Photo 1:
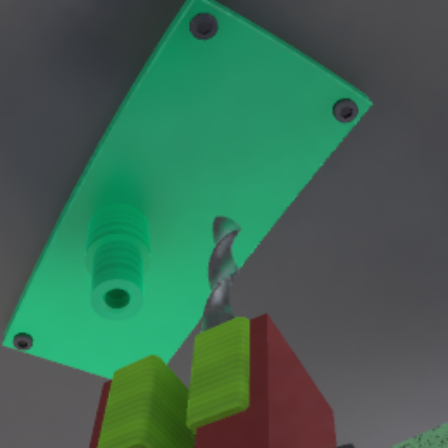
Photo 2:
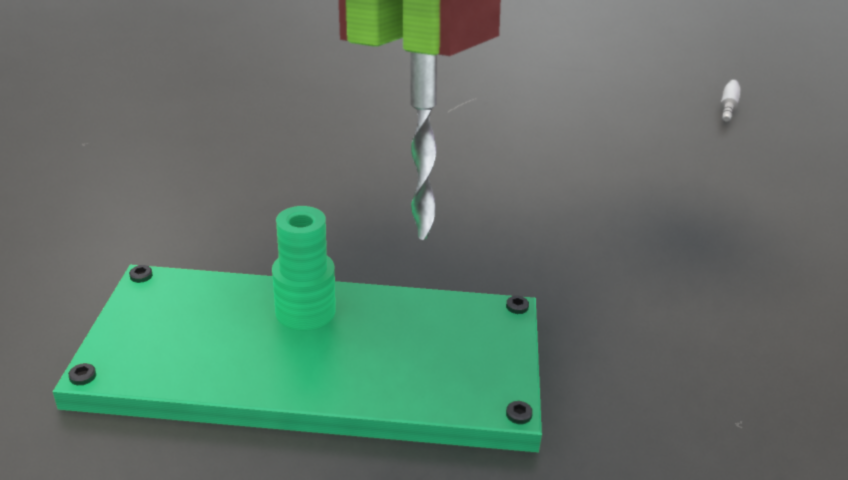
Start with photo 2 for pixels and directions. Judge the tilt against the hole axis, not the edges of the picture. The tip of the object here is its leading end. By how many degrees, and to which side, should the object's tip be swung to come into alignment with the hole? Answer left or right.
2 degrees, left

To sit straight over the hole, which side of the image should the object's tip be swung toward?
Left

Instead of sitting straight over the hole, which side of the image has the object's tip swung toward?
Right

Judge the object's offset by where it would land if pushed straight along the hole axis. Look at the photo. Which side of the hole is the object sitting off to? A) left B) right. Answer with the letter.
B

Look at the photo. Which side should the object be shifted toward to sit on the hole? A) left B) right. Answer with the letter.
A

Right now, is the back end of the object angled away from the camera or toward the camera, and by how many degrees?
Away from the camera, 9 degrees

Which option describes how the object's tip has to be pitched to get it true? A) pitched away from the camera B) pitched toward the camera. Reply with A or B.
A

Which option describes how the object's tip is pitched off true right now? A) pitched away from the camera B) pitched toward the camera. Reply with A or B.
B

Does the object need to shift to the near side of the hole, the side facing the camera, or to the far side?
far
